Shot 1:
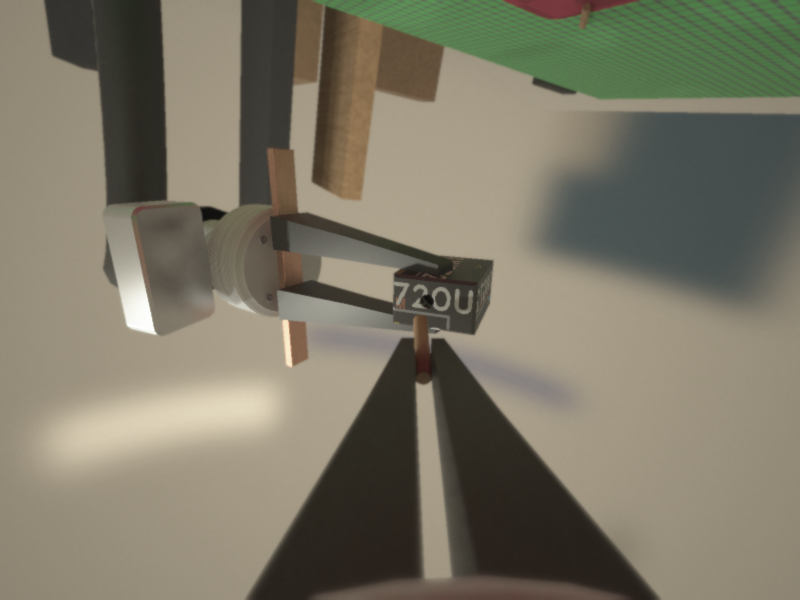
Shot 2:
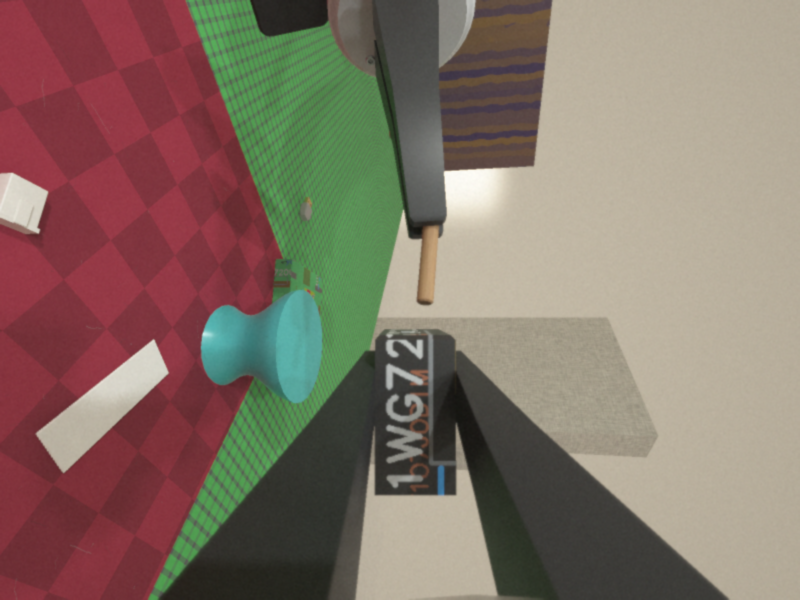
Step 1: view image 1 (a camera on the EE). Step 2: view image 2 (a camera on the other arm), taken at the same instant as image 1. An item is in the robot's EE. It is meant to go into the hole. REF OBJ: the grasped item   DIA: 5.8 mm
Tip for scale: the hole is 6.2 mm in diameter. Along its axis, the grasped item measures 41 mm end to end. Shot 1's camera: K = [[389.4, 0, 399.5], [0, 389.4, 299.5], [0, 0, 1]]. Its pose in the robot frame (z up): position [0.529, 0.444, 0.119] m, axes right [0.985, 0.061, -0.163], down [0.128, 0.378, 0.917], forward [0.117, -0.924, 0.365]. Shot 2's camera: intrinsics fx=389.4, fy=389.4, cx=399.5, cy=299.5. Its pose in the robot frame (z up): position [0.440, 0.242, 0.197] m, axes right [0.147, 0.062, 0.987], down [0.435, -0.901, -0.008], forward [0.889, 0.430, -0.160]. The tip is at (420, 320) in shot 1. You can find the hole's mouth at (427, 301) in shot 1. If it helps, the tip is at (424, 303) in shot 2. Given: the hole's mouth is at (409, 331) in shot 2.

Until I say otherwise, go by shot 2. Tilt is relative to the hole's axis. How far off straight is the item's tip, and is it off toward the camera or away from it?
19°, toward the camera
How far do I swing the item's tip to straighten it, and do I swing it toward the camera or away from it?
19°, away from the camera
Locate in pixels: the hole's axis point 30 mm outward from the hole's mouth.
(409, 242)
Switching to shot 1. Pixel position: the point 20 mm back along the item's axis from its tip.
(421, 344)
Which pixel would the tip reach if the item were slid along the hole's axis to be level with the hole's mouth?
(427, 312)
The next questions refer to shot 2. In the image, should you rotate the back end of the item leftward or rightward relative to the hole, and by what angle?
Leftward, 5°
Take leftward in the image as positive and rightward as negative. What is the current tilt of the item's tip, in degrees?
5°
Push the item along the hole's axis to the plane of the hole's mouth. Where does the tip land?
(424, 331)
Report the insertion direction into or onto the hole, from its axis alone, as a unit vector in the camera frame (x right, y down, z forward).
[0.00, 1.00, -0.02]
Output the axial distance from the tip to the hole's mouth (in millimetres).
9.6
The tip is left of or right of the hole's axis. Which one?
Right
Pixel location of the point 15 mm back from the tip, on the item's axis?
(428, 263)
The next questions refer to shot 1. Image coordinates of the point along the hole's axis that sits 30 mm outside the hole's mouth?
(403, 325)
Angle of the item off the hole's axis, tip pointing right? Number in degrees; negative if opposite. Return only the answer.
-19
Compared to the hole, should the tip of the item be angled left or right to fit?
Right.
